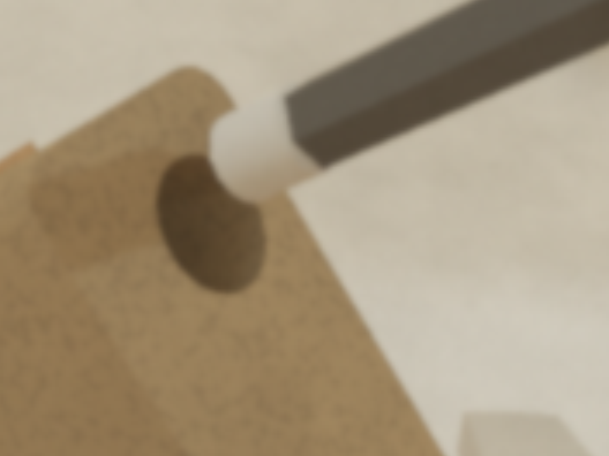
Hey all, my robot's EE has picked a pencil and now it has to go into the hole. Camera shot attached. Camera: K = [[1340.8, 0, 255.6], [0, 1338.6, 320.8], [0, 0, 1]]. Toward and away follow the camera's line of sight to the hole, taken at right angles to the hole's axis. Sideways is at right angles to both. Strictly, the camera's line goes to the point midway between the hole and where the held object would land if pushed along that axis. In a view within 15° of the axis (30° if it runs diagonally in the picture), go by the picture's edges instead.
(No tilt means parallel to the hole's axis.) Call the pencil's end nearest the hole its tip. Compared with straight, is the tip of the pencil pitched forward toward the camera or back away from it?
The tip is pitched forward toward the camera.
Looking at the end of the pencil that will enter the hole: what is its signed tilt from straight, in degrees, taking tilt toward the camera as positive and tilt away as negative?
3°
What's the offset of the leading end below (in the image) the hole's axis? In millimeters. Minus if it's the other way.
-5.1
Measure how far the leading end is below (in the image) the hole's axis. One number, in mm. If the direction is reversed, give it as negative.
-5.1
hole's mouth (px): [213, 223]
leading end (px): [236, 161]
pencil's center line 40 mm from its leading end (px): [546, 16]
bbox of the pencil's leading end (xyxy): [210, 127, 261, 196]
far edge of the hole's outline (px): [256, 202]
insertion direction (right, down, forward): [-0.69, 0.26, 0.68]
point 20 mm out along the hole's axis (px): [340, 165]
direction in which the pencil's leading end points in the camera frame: [-0.72, 0.26, 0.64]
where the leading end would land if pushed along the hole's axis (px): [195, 182]
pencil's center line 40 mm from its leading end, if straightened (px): [535, 13]
